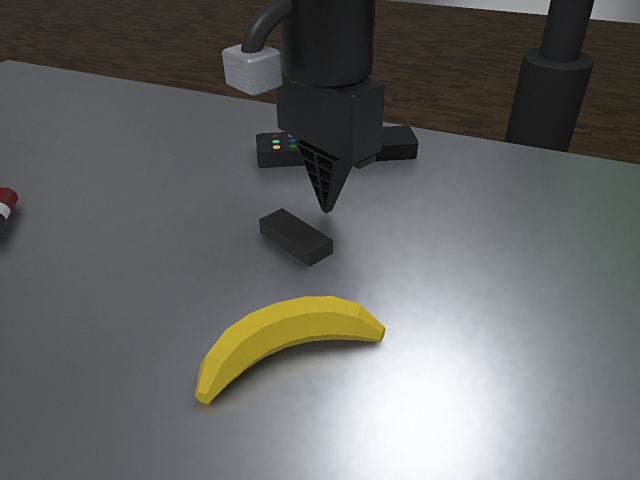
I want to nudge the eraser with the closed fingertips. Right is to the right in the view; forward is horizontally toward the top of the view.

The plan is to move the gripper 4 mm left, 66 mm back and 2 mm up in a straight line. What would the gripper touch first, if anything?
The eraser
